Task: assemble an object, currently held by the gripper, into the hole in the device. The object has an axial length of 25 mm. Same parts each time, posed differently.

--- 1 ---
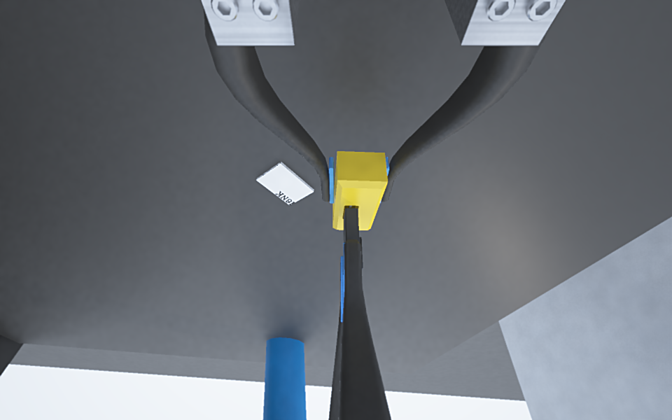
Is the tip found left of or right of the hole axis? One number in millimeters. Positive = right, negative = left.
0.0
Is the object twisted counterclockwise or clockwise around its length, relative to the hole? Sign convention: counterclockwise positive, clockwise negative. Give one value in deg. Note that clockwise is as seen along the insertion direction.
0
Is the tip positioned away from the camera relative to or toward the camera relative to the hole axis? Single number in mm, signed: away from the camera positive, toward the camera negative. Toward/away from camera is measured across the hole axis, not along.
0.0
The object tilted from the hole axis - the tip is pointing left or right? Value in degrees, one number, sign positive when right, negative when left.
0
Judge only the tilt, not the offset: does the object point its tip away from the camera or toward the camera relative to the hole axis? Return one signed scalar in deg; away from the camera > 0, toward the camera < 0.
0

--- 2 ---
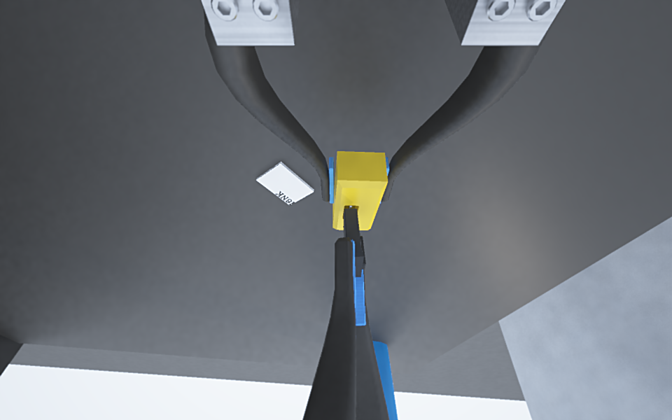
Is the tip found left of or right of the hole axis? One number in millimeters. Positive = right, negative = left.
-0.3
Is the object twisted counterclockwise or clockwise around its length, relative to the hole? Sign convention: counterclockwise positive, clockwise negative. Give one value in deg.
+2
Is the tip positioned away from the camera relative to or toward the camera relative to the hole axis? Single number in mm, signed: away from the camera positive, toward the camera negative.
-1.6
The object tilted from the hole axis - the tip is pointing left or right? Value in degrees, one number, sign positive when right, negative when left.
-3
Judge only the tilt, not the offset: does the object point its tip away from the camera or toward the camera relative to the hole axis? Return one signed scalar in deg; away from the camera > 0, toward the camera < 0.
+16

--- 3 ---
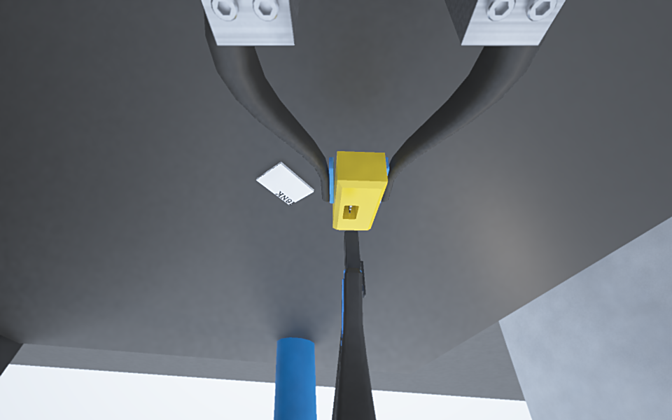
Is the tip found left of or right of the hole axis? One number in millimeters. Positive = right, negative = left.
-0.2
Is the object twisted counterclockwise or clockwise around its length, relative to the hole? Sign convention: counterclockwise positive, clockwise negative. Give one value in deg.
+2
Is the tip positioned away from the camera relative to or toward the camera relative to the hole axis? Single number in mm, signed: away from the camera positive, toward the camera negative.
-0.1
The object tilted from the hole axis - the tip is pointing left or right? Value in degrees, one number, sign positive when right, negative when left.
-2
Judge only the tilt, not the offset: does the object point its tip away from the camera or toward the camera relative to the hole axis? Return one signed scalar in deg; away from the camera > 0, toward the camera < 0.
+5

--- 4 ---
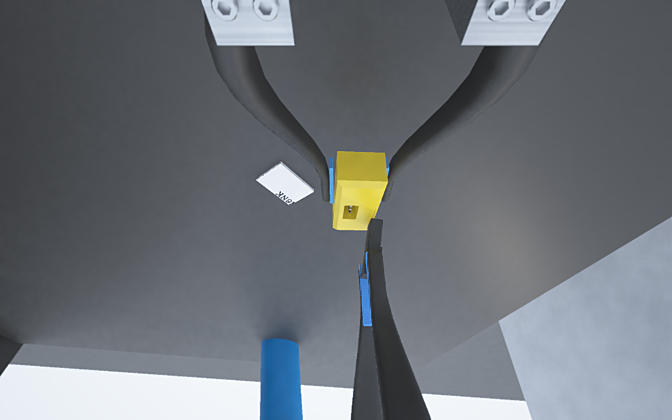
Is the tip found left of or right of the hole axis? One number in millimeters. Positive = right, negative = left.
+10.8
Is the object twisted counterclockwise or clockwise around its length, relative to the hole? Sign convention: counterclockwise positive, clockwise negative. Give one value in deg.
0
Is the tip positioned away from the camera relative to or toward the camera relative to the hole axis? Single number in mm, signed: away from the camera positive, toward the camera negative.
+9.1
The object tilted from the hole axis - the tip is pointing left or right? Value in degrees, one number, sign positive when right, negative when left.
+10
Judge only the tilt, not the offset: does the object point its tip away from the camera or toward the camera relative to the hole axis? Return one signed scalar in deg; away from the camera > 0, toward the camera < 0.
-5

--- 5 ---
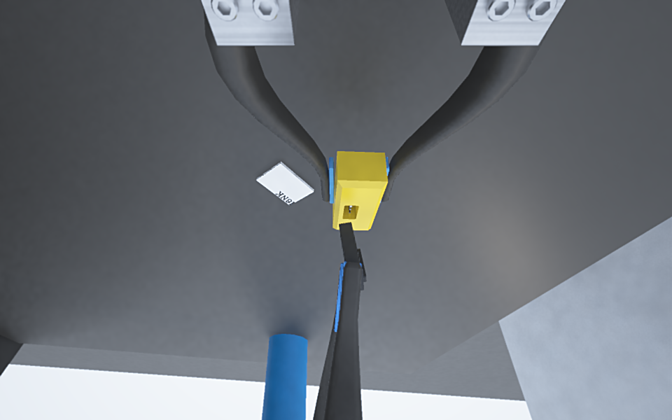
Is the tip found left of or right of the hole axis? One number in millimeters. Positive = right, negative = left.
-2.1
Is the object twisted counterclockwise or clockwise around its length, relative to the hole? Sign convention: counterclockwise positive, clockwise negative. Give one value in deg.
+8
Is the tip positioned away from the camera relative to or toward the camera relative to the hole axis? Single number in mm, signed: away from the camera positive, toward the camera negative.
+1.6
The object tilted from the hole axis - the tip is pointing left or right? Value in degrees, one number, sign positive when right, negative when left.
-7
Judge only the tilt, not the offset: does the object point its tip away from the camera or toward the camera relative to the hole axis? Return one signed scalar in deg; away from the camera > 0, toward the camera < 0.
+19

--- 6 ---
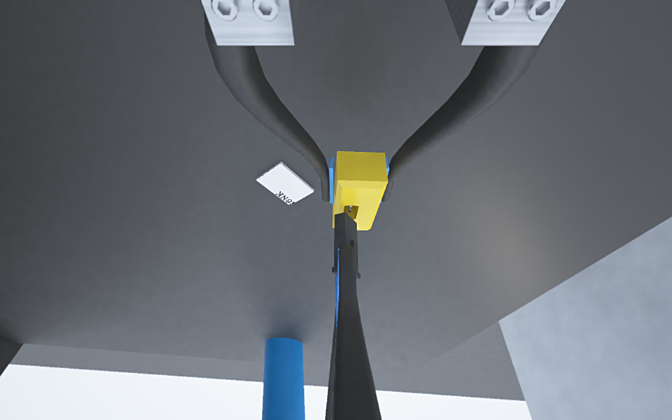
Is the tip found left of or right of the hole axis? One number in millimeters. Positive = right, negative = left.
-2.0
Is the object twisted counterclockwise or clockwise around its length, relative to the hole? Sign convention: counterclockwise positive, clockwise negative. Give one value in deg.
+31
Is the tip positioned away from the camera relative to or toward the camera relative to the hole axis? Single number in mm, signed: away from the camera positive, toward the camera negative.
-0.4
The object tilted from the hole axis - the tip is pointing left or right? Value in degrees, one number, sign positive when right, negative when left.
0
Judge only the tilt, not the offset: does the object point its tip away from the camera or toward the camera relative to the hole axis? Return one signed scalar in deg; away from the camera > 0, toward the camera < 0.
-1

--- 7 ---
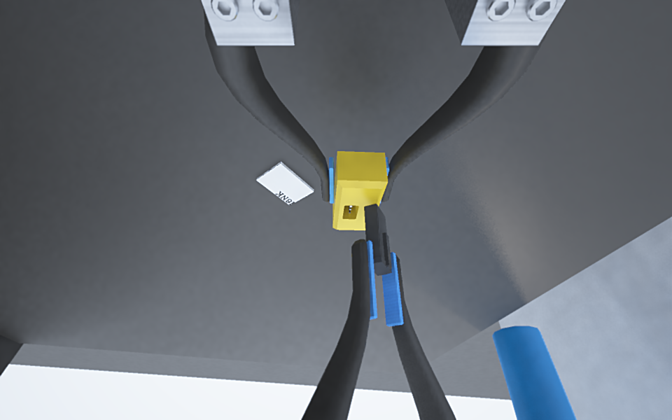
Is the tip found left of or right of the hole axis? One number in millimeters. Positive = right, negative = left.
+10.4
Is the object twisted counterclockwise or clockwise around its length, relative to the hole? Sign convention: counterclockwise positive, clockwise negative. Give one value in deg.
+28
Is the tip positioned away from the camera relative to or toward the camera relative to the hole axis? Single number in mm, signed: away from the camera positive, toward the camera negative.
-5.5
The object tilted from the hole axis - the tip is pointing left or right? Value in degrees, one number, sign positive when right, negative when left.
0
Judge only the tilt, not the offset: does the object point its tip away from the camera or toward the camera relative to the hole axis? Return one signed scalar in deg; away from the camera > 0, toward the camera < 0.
+3
